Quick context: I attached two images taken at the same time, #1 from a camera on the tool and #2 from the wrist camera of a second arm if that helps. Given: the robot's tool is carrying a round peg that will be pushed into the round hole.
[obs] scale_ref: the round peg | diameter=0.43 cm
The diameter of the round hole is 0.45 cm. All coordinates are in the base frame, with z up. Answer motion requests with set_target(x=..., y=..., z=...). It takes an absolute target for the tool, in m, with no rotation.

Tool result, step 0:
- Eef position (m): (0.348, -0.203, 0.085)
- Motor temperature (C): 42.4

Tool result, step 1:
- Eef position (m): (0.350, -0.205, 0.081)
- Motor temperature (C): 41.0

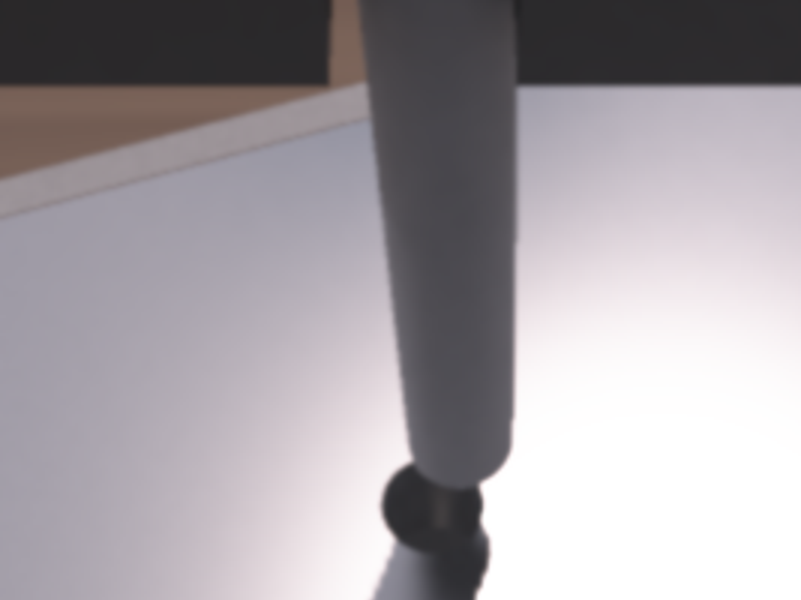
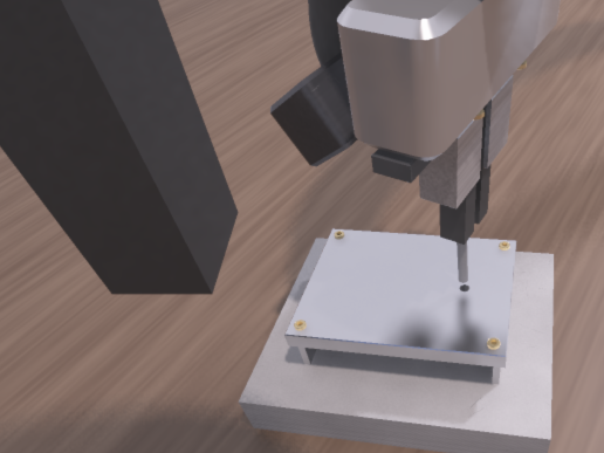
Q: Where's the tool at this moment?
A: (0.350, -0.205, 0.081)
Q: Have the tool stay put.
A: set_target(x=0.350, y=-0.205, z=0.081)
